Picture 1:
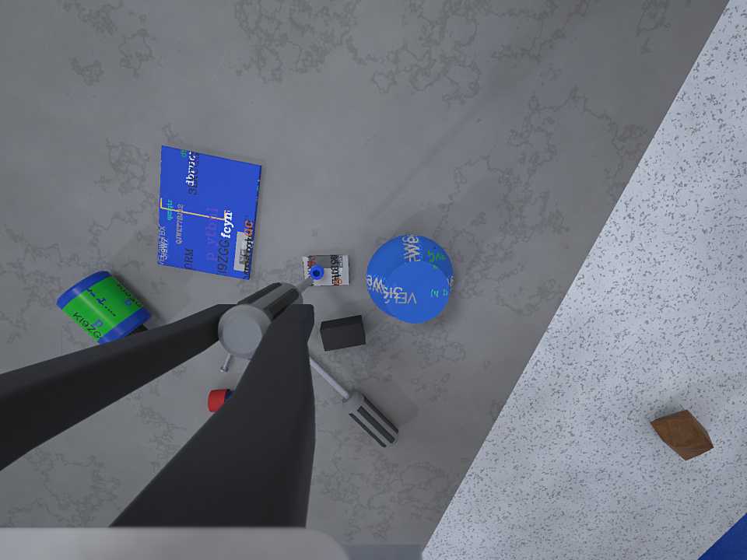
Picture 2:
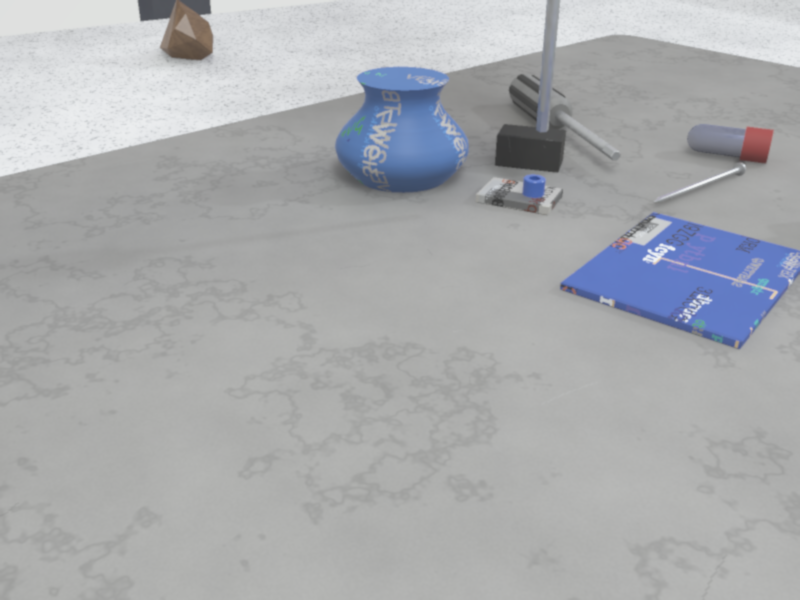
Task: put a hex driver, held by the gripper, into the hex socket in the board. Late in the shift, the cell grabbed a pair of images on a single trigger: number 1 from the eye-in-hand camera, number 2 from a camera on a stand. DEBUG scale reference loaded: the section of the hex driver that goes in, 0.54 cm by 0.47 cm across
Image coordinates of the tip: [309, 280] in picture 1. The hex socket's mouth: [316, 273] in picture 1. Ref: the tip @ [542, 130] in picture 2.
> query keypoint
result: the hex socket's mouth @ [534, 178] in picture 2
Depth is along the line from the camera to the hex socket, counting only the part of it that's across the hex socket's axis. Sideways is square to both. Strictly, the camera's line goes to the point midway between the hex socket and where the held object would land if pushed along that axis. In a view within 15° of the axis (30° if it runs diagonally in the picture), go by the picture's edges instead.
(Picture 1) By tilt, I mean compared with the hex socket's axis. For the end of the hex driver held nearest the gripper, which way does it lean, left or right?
left
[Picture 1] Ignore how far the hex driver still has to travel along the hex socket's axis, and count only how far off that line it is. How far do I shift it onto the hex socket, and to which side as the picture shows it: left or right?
2.4 mm to the right
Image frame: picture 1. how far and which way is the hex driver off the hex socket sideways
2.4 mm left
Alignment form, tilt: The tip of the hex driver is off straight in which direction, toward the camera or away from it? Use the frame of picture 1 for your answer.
The tip is off straight by 7.6° away from the camera.
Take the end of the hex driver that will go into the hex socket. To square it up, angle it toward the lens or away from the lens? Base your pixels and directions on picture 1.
Toward the lens
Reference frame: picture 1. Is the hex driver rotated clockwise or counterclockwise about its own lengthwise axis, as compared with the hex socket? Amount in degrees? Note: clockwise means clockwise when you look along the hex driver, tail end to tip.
Unclear from this view: probably between 20.0° clockwise and 8.0° counterclockwise. I'd look again from closer, or from another side.
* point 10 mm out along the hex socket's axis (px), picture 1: [314, 277]
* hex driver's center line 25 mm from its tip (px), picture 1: [302, 286]
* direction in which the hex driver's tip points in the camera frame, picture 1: [0.00, -0.14, 0.99]
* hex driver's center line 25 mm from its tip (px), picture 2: [546, 76]
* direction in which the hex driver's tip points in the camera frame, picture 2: [0.03, 0.78, 0.62]
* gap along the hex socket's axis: 23.2 mm
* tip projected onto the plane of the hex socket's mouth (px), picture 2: [537, 180]
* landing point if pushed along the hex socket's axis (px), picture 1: [313, 271]
